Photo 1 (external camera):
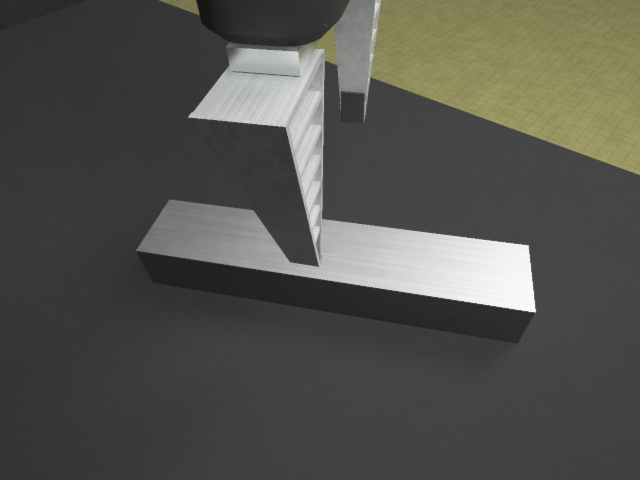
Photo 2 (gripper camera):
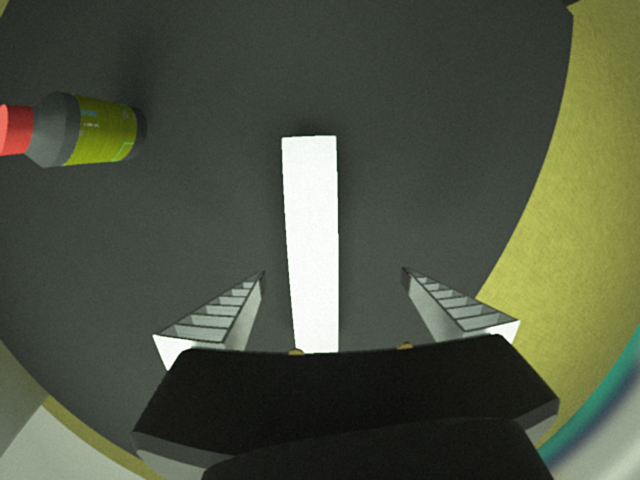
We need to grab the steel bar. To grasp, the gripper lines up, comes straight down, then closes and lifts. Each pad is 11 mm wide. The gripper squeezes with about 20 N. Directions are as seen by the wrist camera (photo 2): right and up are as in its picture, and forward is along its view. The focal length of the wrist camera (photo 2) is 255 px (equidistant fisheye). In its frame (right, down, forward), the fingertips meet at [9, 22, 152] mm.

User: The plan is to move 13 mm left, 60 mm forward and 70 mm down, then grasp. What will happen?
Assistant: It swings in the fingers, since they grip too far from its center of mass.
